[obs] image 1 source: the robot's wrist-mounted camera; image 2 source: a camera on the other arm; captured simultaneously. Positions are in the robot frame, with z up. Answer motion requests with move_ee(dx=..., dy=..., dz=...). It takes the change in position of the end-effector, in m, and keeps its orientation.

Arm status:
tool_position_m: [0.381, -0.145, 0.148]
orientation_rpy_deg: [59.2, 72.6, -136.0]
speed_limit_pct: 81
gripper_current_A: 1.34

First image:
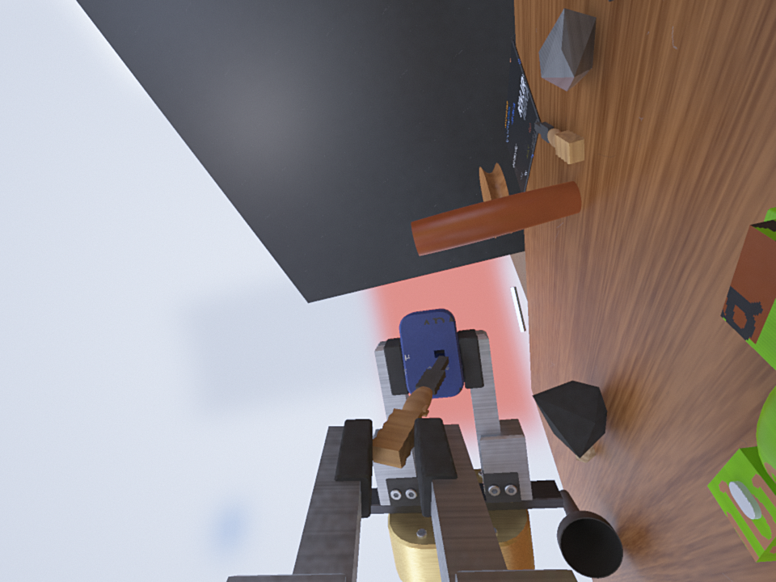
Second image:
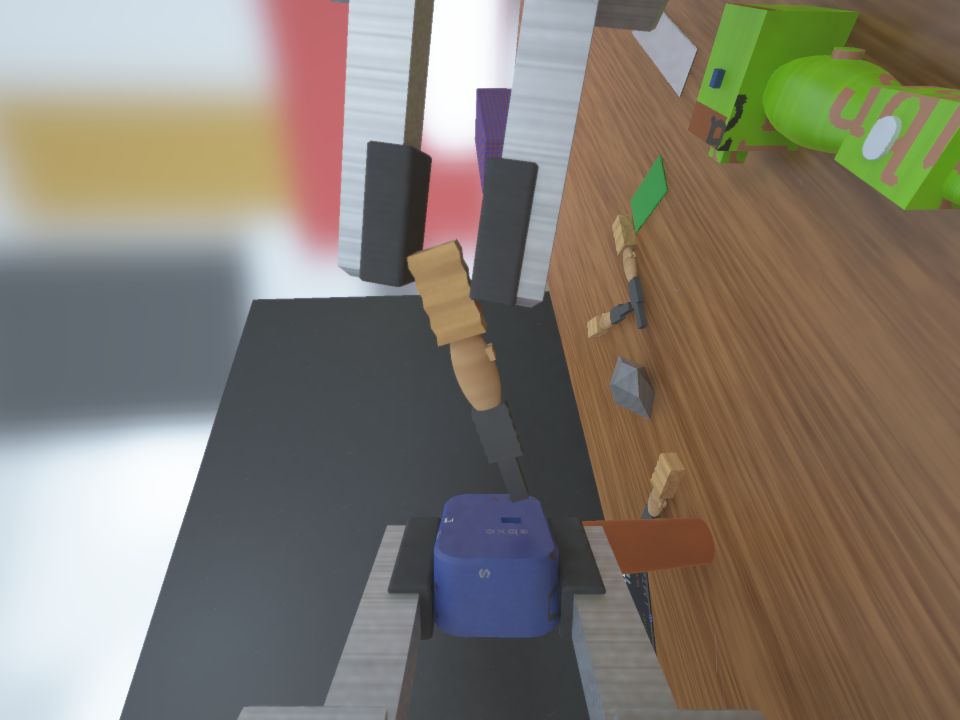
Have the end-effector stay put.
move_ee(dx=0.000, dy=0.000, dz=0.000)
